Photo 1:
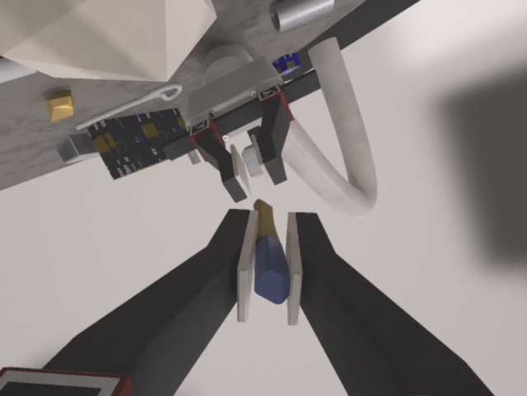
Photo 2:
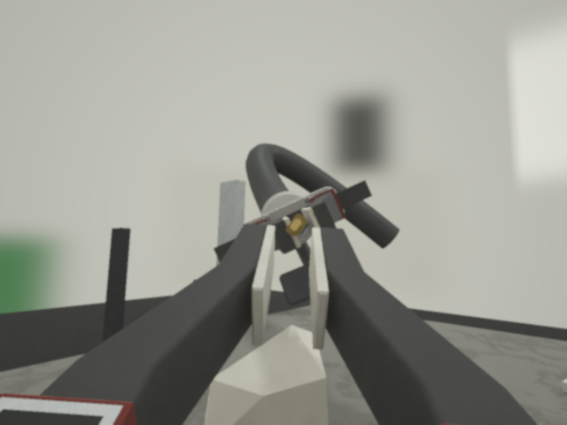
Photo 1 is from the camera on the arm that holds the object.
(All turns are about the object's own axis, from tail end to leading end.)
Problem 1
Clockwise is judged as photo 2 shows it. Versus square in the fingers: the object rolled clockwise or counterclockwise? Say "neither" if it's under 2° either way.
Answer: counterclockwise
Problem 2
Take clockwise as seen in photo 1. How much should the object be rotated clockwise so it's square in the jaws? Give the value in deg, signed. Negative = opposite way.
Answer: -31
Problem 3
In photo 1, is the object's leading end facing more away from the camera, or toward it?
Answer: away
